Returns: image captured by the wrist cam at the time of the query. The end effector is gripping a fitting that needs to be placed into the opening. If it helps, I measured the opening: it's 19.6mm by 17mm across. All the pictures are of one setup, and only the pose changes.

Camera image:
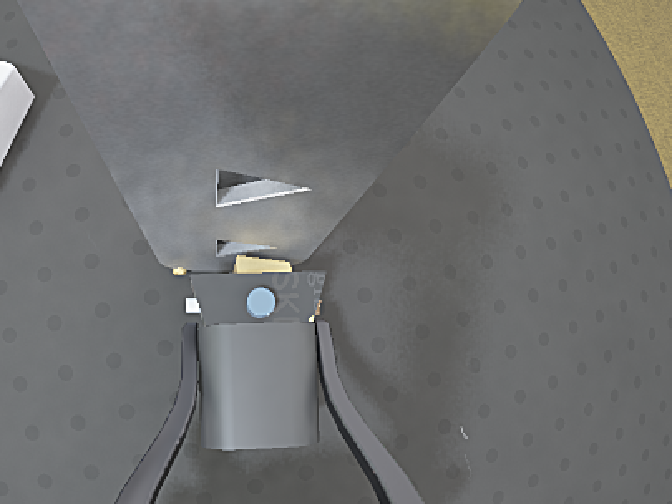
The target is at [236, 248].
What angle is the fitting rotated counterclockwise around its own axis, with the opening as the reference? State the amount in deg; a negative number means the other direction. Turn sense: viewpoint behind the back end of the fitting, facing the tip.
-0.7

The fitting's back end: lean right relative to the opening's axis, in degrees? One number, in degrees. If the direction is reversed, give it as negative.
0.4
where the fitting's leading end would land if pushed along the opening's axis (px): [252, 253]

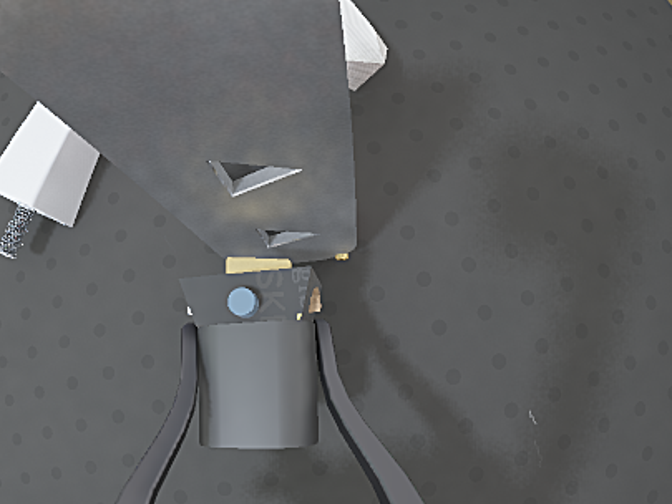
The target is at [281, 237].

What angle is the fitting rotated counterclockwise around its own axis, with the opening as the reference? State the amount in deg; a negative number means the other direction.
1.9

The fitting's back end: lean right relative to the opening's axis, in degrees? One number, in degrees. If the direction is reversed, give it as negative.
-0.1
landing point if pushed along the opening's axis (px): [252, 234]

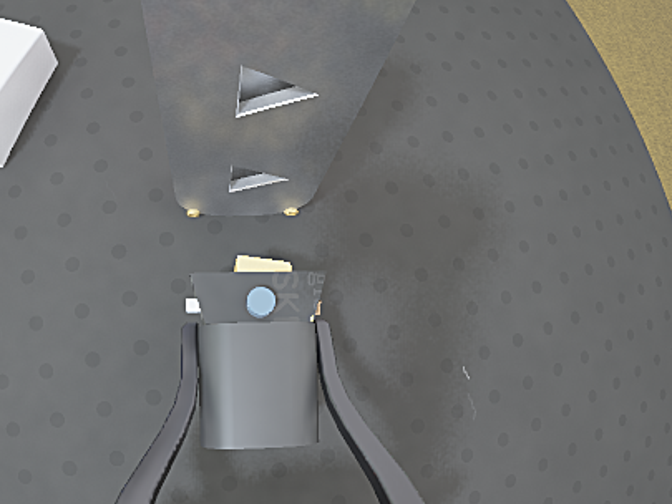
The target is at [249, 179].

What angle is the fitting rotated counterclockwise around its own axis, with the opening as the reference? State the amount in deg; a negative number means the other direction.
0.0

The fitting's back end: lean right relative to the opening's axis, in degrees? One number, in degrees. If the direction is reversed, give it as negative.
0.0
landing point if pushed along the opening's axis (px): [249, 179]

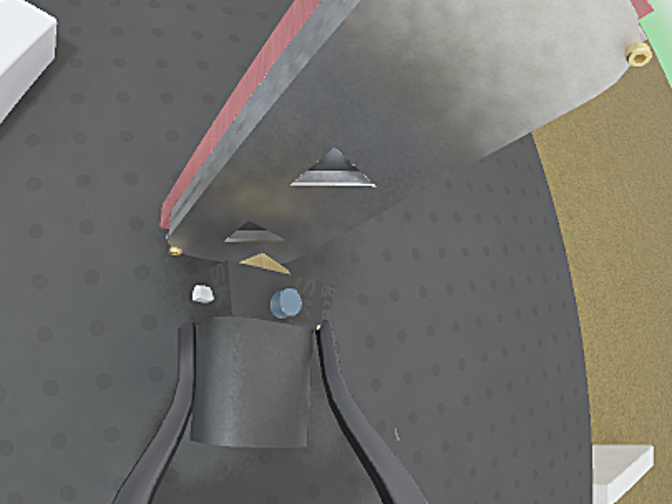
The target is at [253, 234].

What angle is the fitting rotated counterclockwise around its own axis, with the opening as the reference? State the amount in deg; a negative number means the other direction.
-10.0

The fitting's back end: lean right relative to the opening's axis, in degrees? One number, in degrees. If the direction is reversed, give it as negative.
0.0
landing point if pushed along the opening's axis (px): [261, 228]

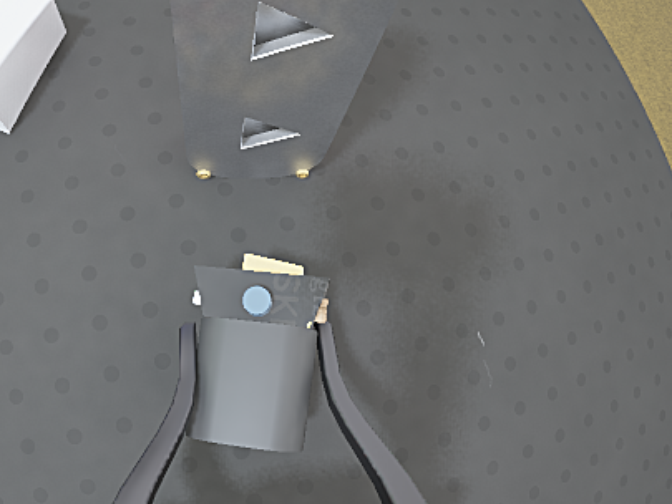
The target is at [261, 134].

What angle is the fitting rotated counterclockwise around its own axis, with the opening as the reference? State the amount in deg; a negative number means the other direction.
10.5

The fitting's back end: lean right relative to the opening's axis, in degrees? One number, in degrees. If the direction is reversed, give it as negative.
-8.9
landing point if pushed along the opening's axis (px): [259, 143]

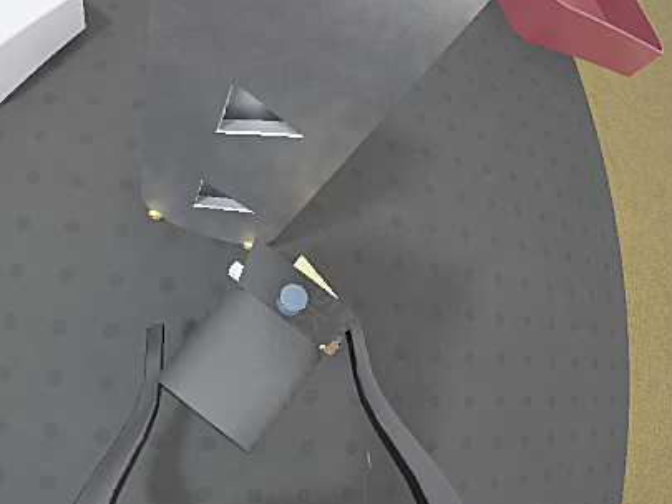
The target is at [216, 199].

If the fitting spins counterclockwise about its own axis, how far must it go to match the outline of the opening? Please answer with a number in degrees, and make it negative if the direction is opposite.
-8.0

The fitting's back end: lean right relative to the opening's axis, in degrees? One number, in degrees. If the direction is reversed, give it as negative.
-21.6
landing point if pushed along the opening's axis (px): [320, 235]
